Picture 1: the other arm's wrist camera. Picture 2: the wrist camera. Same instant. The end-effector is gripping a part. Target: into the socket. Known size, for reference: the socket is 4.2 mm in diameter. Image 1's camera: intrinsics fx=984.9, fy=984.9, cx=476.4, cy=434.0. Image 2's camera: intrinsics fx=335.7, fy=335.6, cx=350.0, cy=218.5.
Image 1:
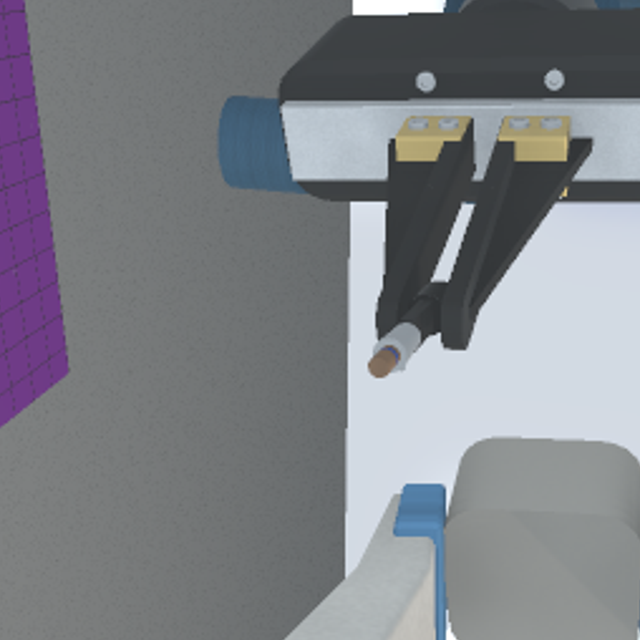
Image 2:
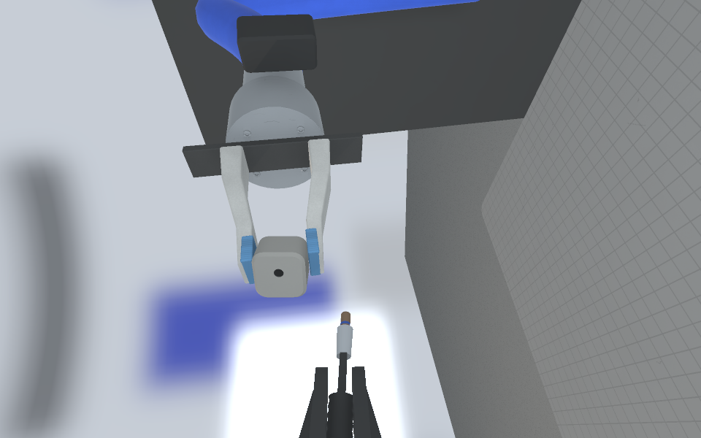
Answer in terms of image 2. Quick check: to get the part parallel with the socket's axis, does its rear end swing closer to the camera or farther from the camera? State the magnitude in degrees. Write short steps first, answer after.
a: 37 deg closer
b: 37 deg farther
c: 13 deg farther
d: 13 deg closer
Leading end at [345, 314]
30 mm back along its center line: [341, 394]
If it were straight, that would be at [347, 382]
The difference has a component of 14.5 px farther from the camera
At about 2.1 px/mm, that's 14.5 / 2.1 = 6.9 mm
Its rear end leans asin(6.9 / 30) = 13° that way, so its leading end points closer to the camera
Answer: d
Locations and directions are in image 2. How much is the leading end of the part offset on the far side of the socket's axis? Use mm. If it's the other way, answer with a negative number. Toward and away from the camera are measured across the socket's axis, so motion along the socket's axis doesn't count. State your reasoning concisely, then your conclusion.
Image 2: leading end at [345, 314], socket at [278, 273]
Image 1: leading end at [378, 367], socket at [552, 495]
Let g be the gap along the axis, d the offset away from image 2's camera, and s the offset to the right in image 2
s ≈ 30.4 mm
In image 2 it looks 9.5 mm out along the axis: 0.61 g + 0.78 d - 0.12 s = 9.5
In image 1 it looks 17.1 mm out along the axis: 0.64 g - 0.75 d - 0.18 s = 17.1
Solving: g = 28.7 mm, d = -5.6 mm
Answer: -5.6
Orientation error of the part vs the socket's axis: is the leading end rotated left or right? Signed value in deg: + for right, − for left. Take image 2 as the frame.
+2
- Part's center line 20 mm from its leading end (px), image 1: [411, 332]
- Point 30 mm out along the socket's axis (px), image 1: [566, 377]
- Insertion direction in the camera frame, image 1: [-0.14, 0.59, -0.80]
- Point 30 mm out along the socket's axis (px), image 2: [266, 319]
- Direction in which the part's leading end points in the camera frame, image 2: [0.04, -0.65, 0.76]
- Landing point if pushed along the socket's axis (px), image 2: [344, 270]
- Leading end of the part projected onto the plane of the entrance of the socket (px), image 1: [333, 476]
